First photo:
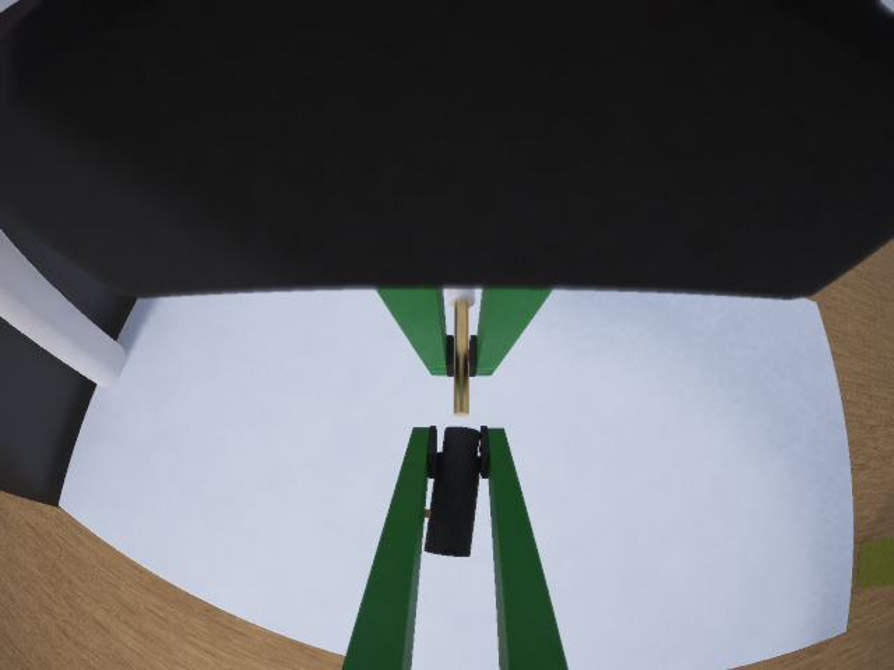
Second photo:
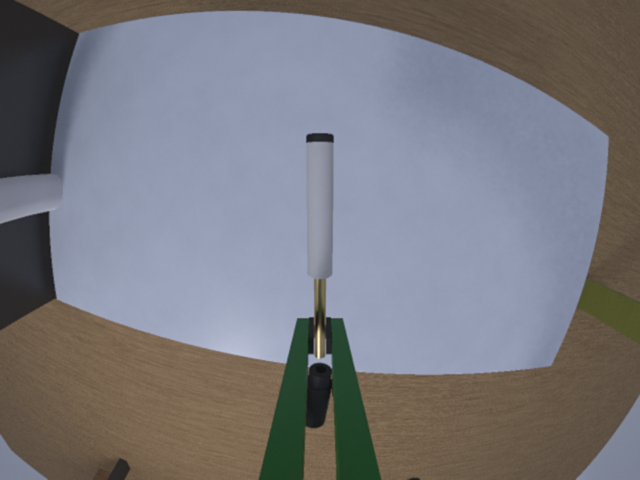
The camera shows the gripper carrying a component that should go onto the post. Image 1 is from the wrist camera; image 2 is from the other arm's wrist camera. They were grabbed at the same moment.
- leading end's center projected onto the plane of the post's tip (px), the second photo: (320, 359)
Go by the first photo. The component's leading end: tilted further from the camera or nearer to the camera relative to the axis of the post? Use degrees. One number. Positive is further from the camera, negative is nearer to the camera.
0
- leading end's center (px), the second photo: (320, 369)
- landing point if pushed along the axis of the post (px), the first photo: (462, 411)
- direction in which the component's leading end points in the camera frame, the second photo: [0.11, -0.96, -0.25]
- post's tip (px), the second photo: (320, 355)
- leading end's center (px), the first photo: (462, 430)
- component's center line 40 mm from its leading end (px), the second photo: (313, 415)
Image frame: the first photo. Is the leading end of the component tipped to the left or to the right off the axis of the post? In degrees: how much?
right, 6°
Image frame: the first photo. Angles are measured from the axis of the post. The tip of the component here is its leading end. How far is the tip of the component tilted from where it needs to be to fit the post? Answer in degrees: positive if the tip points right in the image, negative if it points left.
+6°
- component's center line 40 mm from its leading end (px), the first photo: (448, 543)
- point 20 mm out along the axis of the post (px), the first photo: (461, 468)
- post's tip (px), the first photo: (461, 414)
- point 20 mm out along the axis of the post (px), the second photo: (320, 381)
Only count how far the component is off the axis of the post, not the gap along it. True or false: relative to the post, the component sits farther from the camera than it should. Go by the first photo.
False
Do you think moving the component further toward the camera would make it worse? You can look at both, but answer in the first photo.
Yes
